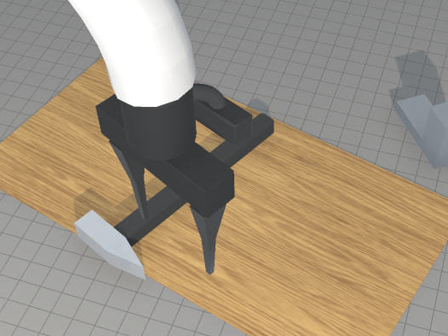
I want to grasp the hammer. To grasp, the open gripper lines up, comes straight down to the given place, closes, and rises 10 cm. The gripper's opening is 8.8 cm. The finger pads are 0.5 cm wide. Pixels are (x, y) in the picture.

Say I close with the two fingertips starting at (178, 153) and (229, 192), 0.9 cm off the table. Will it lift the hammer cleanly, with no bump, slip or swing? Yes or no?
No
